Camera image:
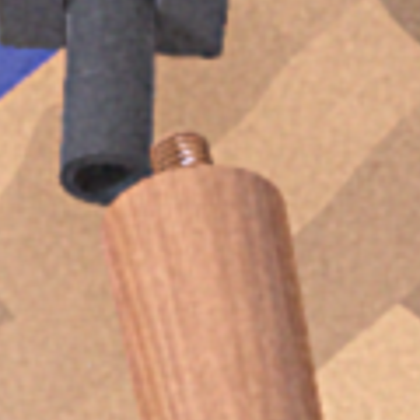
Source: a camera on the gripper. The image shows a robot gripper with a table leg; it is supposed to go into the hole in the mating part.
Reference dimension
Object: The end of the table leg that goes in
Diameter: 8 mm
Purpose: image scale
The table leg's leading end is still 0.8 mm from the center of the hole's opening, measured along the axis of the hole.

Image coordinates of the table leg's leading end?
[179, 148]

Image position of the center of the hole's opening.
[106, 180]

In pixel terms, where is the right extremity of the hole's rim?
[138, 181]

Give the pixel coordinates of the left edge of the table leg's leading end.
[150, 151]

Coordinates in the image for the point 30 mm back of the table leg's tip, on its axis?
[217, 341]

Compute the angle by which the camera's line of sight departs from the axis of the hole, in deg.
56 degrees

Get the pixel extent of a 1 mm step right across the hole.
7.4

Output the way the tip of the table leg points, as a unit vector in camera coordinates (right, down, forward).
[-0.21, -0.83, 0.52]

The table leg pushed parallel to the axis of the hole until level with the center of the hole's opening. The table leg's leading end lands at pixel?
[179, 144]

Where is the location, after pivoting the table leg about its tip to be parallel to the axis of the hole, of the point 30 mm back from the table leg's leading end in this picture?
[179, 352]

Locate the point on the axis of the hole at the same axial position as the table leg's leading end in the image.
[106, 185]

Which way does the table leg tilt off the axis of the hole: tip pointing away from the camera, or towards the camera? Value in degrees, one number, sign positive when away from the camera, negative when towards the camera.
4

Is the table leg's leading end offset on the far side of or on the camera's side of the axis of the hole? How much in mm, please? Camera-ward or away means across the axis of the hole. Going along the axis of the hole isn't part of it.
camera's side, 9.0 mm

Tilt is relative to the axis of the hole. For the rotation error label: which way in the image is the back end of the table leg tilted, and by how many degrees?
Right, 9°

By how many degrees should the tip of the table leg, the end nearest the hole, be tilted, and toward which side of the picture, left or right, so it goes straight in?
9° to the right

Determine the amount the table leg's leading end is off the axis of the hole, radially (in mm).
13.1 mm

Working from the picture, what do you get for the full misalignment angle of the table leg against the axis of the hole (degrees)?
10 degrees
